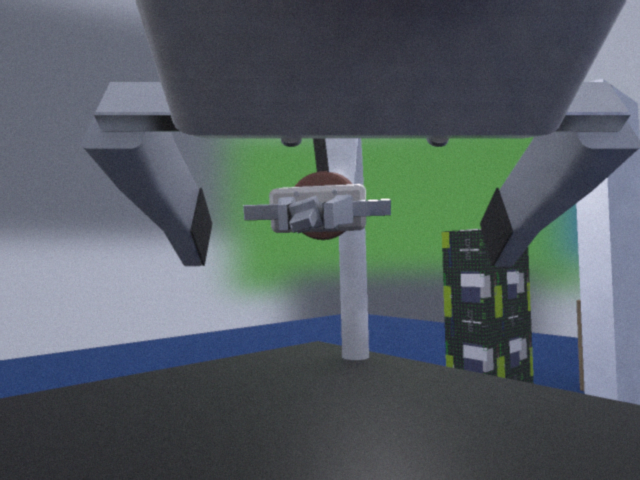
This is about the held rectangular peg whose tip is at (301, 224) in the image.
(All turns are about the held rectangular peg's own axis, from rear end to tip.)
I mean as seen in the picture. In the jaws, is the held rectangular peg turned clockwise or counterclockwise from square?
counterclockwise
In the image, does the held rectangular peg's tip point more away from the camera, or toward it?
toward
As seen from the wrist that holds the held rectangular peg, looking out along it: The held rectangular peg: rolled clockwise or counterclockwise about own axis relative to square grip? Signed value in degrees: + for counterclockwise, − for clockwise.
-15
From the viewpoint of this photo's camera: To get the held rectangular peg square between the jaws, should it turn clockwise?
yes
